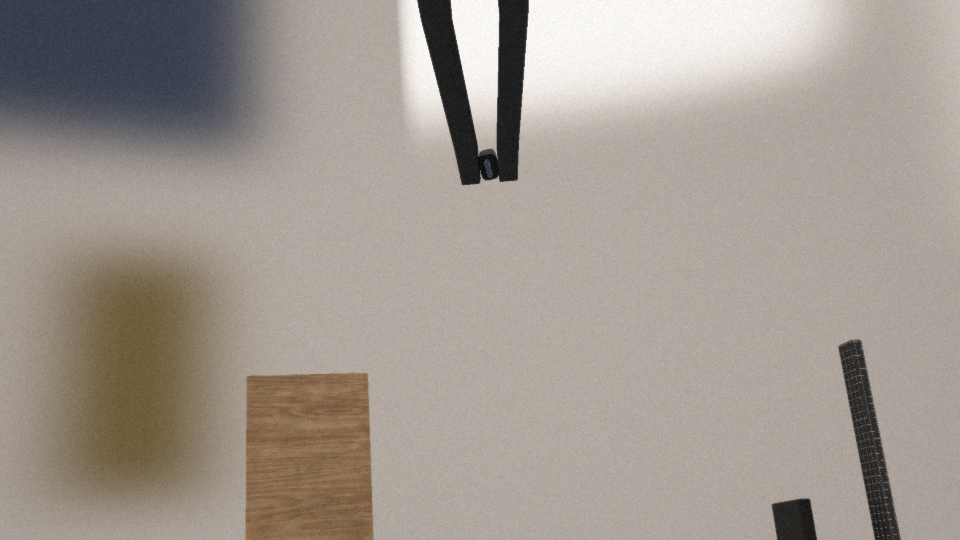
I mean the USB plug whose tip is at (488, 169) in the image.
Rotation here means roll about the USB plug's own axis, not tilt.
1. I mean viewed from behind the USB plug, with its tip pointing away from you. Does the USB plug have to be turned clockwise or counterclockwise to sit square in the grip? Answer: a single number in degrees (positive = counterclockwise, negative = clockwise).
+9.4

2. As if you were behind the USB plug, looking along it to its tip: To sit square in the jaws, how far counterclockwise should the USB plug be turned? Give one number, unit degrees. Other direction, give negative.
+9.4

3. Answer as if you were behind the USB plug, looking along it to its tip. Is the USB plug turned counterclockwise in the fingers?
no
